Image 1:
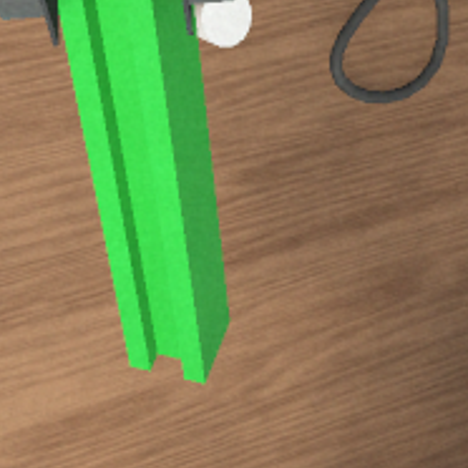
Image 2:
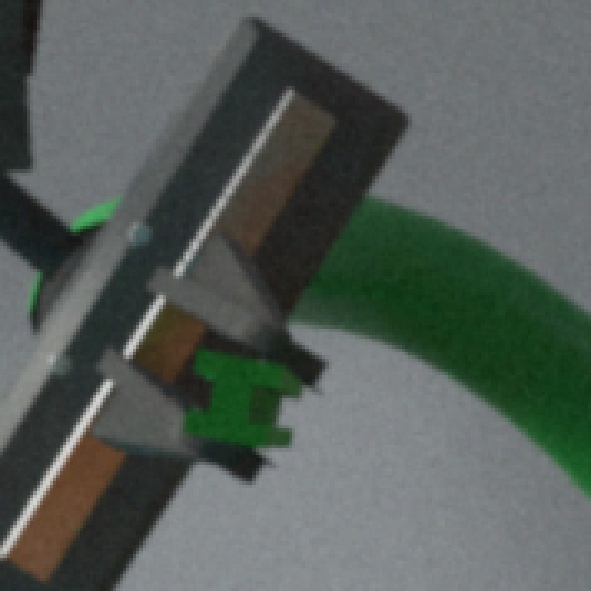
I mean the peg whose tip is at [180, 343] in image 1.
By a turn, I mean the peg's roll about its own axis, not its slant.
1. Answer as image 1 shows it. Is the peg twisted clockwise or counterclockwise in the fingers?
Clockwise
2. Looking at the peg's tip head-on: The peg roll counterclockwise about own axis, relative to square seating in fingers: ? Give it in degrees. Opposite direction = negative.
+20.2
